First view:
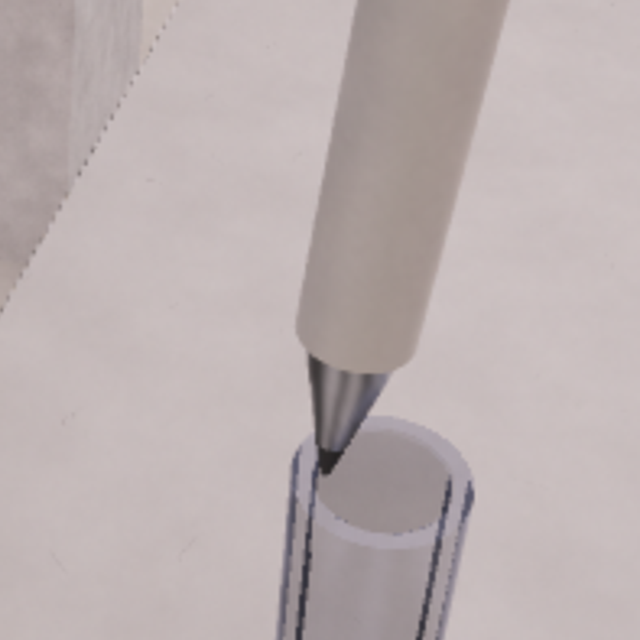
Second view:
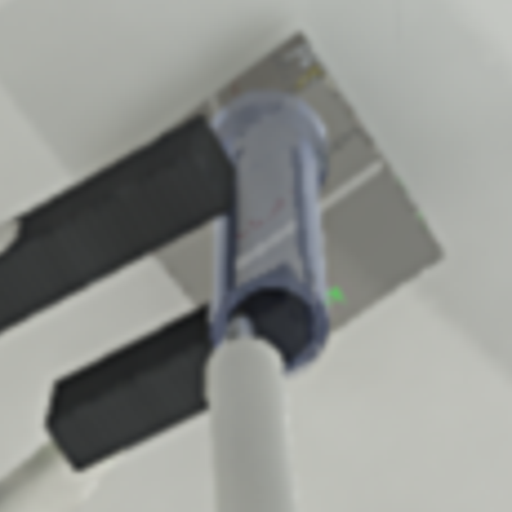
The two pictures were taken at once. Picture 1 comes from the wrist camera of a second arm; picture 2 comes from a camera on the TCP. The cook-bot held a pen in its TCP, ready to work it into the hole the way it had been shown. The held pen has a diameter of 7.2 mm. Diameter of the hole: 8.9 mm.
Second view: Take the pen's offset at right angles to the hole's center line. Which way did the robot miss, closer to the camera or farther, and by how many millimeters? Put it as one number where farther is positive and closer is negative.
-2.8 mm
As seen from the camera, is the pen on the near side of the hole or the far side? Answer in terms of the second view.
near
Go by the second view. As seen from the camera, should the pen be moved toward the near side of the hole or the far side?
far
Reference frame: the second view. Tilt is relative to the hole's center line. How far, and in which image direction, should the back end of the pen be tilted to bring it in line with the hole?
2° to the left
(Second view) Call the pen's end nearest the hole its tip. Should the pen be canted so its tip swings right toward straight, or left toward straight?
Right
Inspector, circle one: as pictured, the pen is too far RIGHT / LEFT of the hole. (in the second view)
Left
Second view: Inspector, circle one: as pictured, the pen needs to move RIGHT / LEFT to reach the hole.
Right
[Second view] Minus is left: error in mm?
-3.1 mm
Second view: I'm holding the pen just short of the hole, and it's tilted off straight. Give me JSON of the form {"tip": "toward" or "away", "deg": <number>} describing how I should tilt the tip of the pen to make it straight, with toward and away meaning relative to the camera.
{"tip": "away", "deg": 4}
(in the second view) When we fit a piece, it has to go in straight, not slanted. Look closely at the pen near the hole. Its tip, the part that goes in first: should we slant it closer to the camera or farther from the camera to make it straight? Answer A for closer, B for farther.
B
